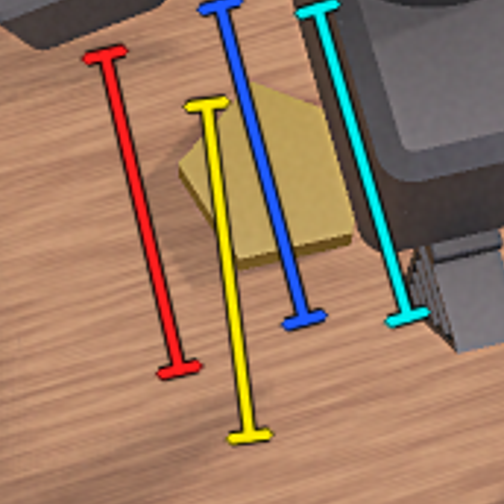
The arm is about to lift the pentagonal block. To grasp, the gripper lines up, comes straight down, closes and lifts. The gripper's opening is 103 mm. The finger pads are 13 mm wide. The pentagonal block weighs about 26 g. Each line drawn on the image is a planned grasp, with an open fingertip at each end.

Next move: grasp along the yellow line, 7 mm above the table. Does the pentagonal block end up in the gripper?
No
